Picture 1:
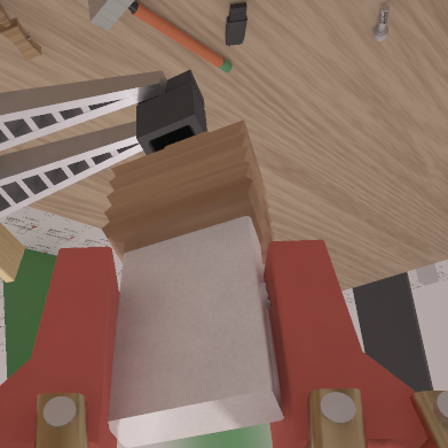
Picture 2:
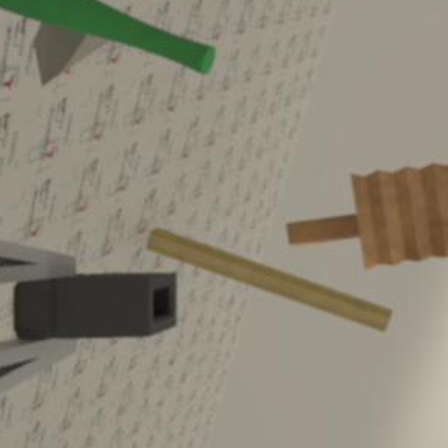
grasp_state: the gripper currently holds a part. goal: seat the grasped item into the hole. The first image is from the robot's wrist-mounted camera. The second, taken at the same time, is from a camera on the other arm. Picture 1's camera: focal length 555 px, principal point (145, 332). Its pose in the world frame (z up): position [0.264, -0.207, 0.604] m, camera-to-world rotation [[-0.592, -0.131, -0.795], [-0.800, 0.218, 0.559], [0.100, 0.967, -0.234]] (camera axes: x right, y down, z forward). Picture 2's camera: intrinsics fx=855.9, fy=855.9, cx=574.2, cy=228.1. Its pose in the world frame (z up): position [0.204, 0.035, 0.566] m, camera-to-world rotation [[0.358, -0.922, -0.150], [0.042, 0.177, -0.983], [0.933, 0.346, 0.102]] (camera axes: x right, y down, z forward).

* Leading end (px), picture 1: (189, 146)
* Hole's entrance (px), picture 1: (172, 141)
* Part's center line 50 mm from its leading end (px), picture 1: (191, 286)
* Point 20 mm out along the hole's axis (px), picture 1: (175, 187)
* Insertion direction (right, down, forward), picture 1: [-0.01, -0.83, 0.56]
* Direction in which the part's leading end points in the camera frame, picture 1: [0.05, -0.75, 0.66]
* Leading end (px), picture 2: (291, 235)
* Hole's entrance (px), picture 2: (163, 302)
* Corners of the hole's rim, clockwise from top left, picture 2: (153, 291), (172, 287), (172, 313), (154, 319)
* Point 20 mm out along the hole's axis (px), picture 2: (269, 301)
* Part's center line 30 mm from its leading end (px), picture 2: (431, 215)
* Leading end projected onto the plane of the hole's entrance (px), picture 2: (176, 235)
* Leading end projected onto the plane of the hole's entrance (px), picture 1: (185, 91)

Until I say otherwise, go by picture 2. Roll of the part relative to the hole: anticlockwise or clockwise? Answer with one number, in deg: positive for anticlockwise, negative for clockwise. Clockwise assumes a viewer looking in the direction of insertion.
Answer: -2

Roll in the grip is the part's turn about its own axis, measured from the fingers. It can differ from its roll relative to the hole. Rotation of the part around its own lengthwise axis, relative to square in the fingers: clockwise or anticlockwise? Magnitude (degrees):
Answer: Anticlockwise, 20°

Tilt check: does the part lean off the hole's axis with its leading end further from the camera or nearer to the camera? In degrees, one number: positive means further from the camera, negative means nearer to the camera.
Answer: 0

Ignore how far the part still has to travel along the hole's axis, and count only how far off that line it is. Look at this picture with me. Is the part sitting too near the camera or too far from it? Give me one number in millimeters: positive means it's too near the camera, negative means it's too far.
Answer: -8.9 mm

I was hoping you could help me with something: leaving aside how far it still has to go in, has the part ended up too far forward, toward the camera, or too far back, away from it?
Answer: back

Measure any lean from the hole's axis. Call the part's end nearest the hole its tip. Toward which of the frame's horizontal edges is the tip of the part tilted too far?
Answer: Toward the bottom edge

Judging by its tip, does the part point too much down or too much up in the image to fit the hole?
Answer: down

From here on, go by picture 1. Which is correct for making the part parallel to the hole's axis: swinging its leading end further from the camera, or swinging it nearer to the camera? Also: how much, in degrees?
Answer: Nearer, 8°

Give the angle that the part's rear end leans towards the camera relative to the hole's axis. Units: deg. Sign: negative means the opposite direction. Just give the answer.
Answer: 8

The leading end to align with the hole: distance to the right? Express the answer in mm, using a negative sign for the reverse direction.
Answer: -4.4

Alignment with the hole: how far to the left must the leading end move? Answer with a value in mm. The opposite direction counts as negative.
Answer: 4.4
